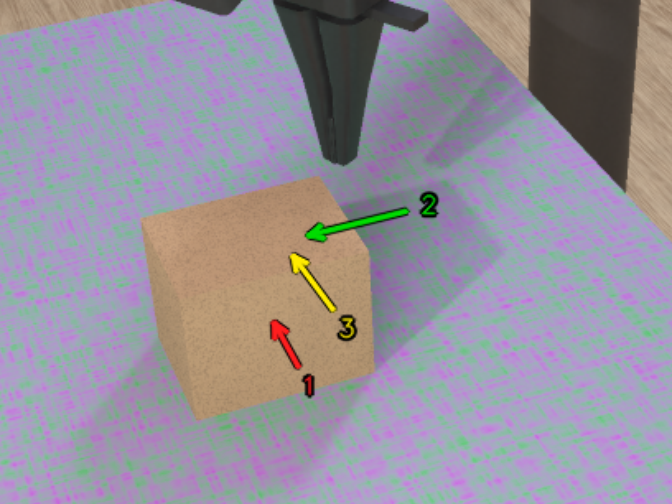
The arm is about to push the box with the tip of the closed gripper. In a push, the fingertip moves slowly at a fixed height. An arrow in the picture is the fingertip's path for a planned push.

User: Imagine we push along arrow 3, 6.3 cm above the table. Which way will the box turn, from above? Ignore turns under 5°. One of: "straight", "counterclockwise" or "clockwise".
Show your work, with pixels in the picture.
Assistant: The push goes from (332, 309) to (293, 256).
In the picture, it goes mostly up.
The center of mass is at (258, 296). Projected to the push's height, it's at (254, 258).
The push's line passes right of the center of mass.
Pushing up, right of the center of mass, turns it counterclockwise.
Answer: counterclockwise
